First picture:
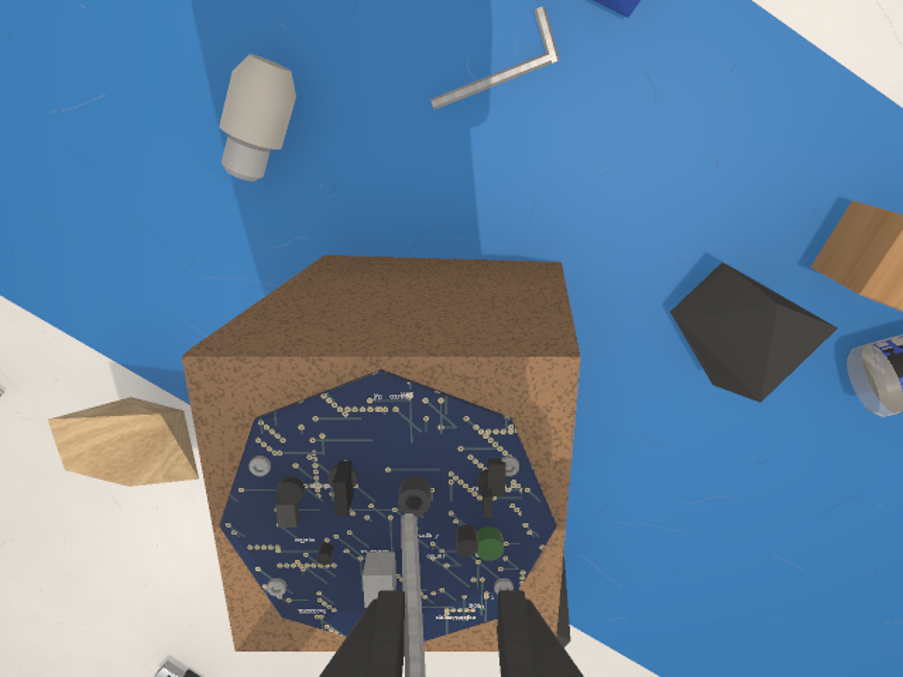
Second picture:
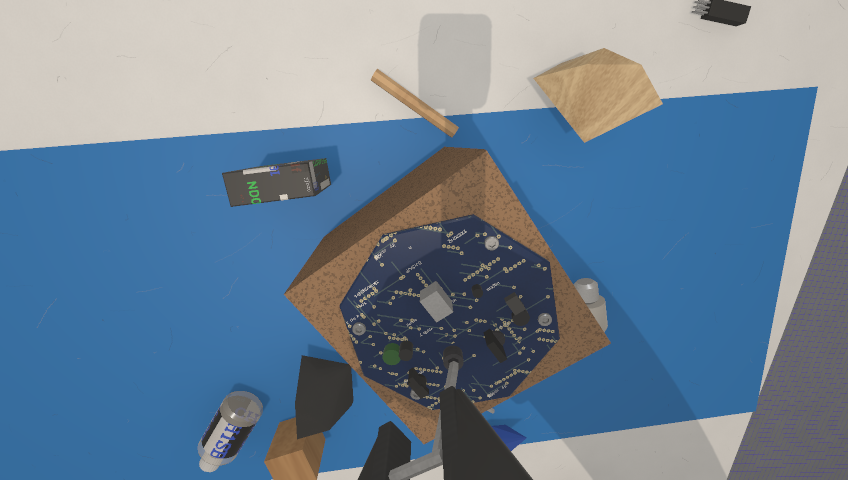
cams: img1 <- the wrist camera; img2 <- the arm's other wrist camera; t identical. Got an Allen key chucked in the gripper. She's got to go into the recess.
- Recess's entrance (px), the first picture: (414, 502)
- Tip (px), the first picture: (408, 517)
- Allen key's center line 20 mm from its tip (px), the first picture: (412, 593)
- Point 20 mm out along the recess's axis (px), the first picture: (408, 563)
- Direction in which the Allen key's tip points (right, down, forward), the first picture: [-0.09, -0.50, 0.86]
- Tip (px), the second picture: (454, 364)
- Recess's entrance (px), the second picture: (453, 362)
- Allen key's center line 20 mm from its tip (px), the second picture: (447, 400)
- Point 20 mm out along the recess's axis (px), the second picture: (457, 401)
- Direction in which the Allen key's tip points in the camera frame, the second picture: [0.18, -0.26, 0.95]
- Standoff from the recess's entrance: 3.7 mm
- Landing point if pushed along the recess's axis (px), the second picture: (453, 358)
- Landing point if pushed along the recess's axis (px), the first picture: (409, 507)

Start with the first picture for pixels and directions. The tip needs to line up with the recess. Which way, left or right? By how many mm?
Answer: 0.9 mm right

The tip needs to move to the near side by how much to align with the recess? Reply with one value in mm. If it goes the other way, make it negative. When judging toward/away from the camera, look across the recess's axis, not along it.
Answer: 1.5

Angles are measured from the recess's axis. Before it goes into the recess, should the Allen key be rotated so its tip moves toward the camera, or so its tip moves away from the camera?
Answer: It should be rotated so its tip moves away from the camera.

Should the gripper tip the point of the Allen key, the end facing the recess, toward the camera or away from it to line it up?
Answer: Away from it
